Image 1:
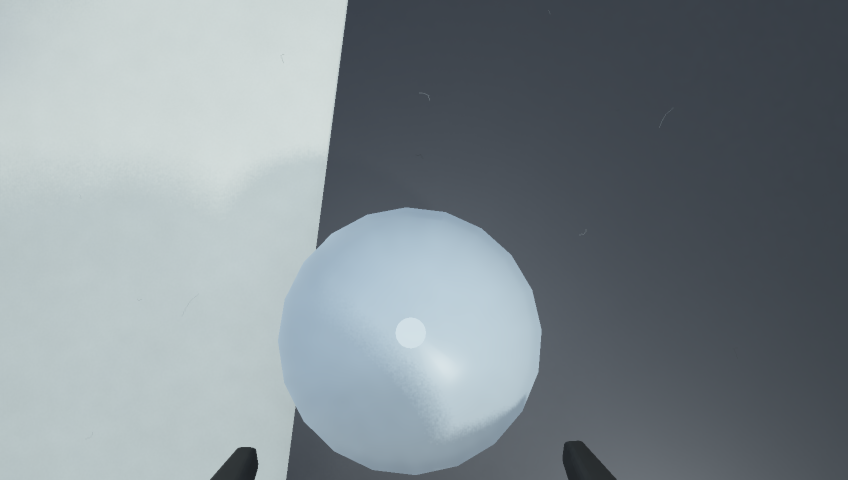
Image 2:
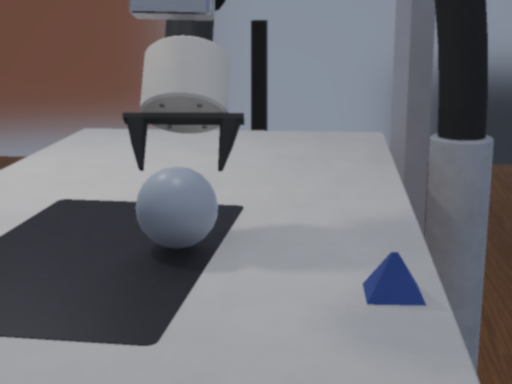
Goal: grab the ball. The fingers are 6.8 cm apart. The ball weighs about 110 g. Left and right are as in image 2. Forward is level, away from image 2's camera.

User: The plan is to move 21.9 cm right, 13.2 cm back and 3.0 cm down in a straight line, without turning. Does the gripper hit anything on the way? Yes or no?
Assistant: Yes
